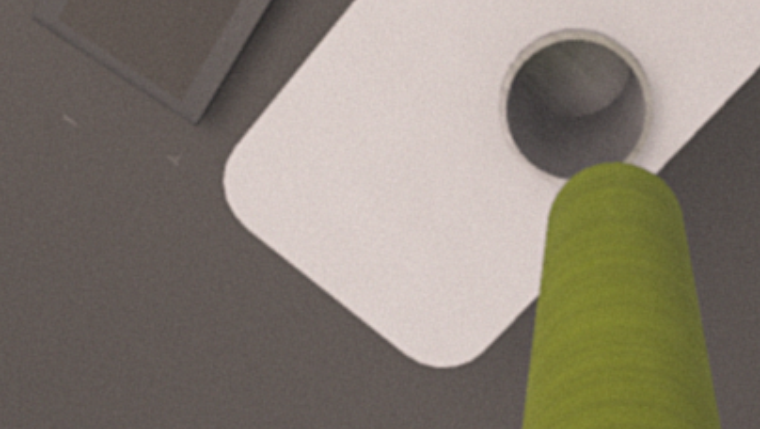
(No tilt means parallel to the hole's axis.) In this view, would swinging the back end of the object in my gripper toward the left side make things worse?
Yes
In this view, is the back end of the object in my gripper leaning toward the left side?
Yes
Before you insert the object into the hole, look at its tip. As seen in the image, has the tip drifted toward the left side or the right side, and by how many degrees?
The right side, 2 degrees
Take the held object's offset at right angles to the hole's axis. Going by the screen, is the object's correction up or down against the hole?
The correction is up on the screen.
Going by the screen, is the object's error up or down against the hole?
The error is down on the screen.
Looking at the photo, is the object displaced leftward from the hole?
No
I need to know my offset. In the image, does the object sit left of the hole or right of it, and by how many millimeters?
Right of it, 5.9 mm
